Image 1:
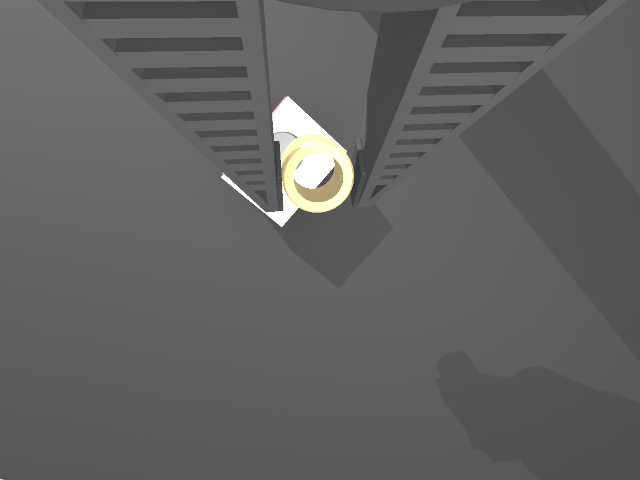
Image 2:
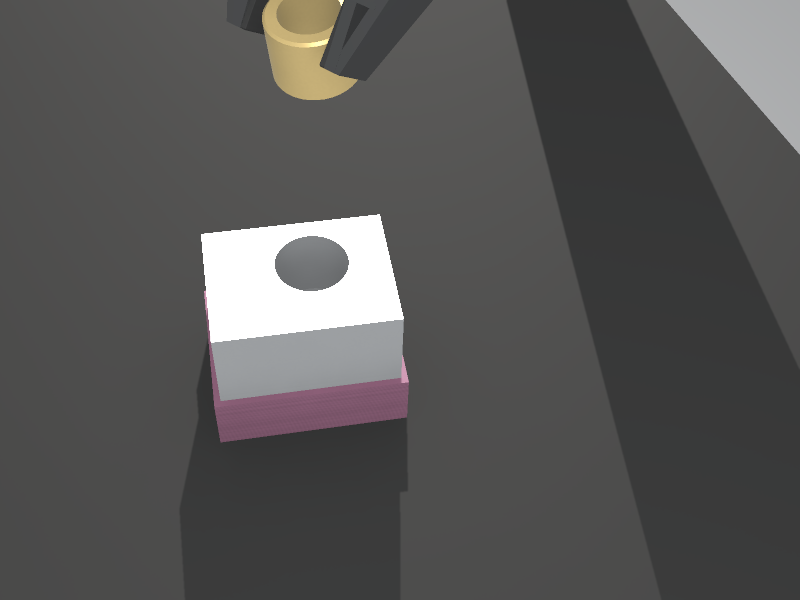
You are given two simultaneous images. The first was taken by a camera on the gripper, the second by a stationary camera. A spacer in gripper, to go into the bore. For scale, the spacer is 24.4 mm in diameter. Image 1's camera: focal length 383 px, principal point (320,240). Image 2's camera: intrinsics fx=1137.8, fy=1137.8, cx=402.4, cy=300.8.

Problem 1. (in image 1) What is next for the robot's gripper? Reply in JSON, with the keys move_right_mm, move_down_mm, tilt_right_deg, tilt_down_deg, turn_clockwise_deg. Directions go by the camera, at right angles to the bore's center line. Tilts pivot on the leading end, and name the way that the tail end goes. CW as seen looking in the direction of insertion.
{"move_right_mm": -8.5, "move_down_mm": -2.8, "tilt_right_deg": 0, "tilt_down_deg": -8, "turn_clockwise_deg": 0}
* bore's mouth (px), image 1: (283,152)
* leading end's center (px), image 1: (312,166)
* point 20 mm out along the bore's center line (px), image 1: (284,153)
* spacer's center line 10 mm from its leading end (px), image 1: (315,172)
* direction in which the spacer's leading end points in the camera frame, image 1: [-0.12, -0.37, 0.92]
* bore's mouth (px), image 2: (311,263)
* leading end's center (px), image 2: (317,67)
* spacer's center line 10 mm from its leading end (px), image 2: (313,39)
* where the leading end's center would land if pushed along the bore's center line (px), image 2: (325,280)
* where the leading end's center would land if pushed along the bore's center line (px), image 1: (298,157)

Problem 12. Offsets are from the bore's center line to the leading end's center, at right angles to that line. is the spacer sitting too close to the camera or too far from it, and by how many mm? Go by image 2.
too close to the camera, 8 mm
